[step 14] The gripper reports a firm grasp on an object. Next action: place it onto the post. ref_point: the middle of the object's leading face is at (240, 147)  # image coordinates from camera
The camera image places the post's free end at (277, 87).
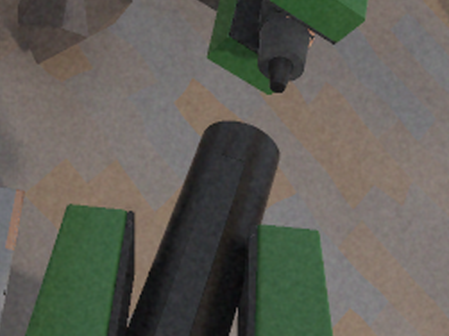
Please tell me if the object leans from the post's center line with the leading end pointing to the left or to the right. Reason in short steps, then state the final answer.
Leading end at (240, 147)
30 mm back along its center line: (191, 293)
If it were straight, that would be at (213, 298)
The difference has a component of 22.6 px to the left
At about 6.53 px/mm, that's 22.6 / 6.53 = 3.5 mm
Its tail end leans asin(3.5 / 30) = 7° that way, so its leading end points to the right
Answer: Right
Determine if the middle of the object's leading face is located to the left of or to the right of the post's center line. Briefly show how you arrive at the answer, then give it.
Leading end at (240, 147), post at (277, 87)
Gap along the axis ≈ 22.8 mm
Pushed straight on, it lands at (256, 60)
Its miss has a component of 25.3 px to the left
Scale that way ≈ 4.93 px/mm
Offset = 25.3 / 4.93 = 5.1 mm
Answer: Left
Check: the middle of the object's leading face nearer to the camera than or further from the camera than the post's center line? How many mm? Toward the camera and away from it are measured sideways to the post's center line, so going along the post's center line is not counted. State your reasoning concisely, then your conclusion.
Leading end at (240, 147), post at (277, 87)
Gap along the axis ≈ 22.8 mm
Pushed straight on, it lands at (256, 60)
Its miss has a component of 23.7 px nearer to the camera
Scale that way ≈ 3.41 px/mm
Offset = 23.7 / 3.41 = 7.0 mm
Answer: 7.0 mm nearer
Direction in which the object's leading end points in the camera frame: [0.32, -0.64, 0.70]
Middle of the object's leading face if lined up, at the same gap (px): (264, 175)
